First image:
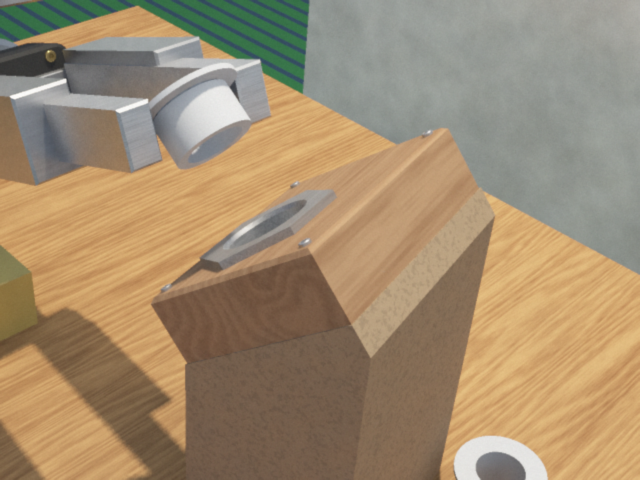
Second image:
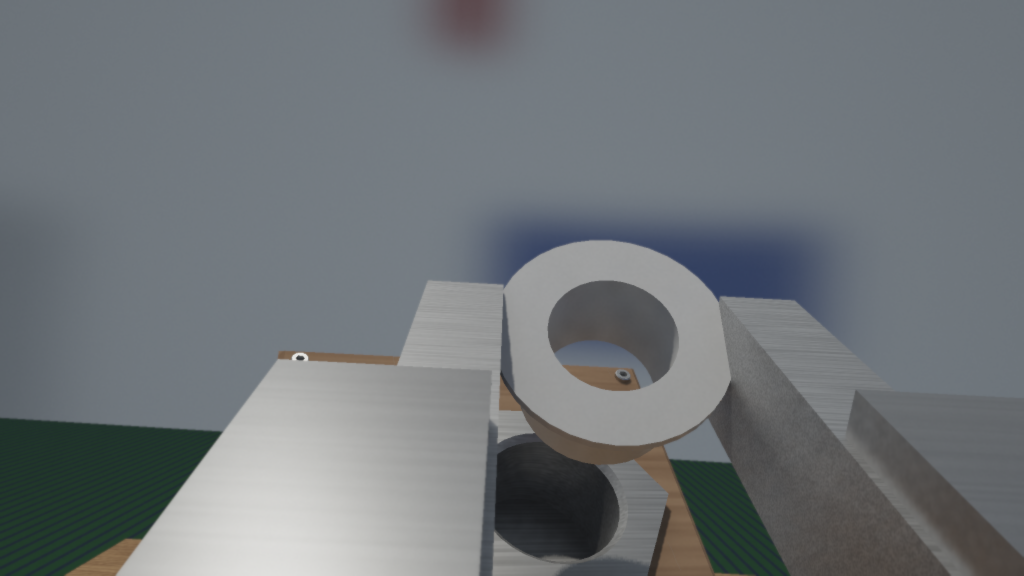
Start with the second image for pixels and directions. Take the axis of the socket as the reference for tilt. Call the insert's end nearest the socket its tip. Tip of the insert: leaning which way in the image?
Right

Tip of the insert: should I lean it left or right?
Left.

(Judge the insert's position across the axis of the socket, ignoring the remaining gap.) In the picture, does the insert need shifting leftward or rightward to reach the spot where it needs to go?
It needs shifting leftward.

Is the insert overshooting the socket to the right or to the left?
right

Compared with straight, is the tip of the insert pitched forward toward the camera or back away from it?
The tip is pitched back away from the camera.

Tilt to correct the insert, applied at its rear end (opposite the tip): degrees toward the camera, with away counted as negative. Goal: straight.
-19°

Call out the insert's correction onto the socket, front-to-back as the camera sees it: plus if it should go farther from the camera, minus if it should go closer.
+1 mm

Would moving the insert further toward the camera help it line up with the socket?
No
